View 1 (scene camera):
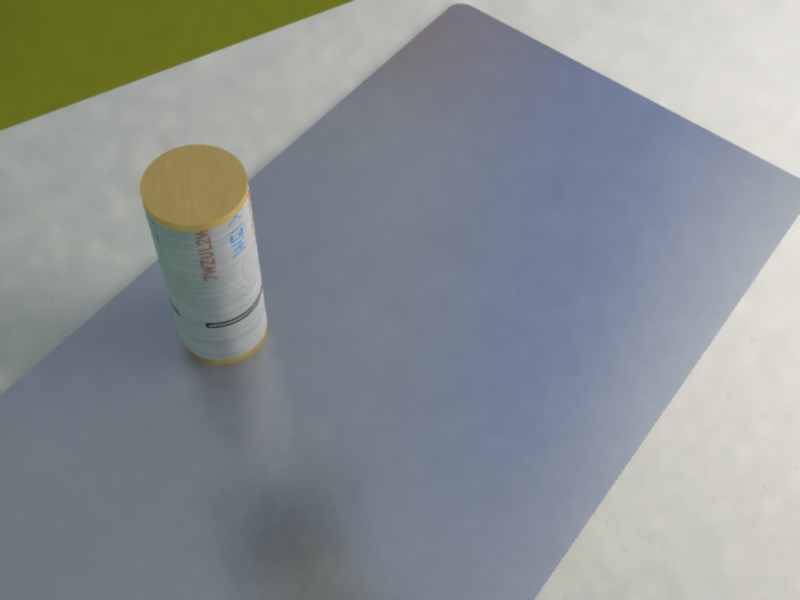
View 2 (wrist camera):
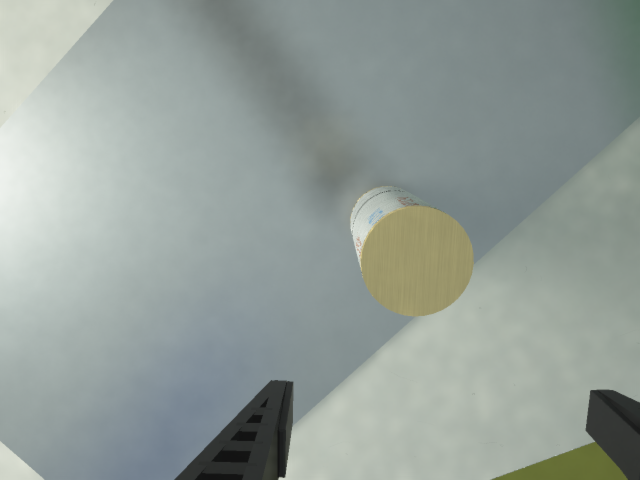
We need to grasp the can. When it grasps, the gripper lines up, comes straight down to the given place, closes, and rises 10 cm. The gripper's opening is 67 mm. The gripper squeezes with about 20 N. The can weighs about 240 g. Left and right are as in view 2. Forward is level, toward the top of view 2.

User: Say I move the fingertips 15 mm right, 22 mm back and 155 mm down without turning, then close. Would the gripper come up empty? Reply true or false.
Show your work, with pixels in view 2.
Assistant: Open fingertips: [343, 299] and [468, 302]
Their height above the table: 106 mm
Way in: clear.
The fingers overlap it by 28 mm from their tips.
They meet a corner or a slope.
That's too steep for friction to hold.
Answer: true

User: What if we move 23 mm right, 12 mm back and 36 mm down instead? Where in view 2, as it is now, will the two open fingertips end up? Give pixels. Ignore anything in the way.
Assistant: [377, 380] and [599, 387]

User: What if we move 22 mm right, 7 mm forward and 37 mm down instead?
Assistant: [375, 318] and [602, 324]
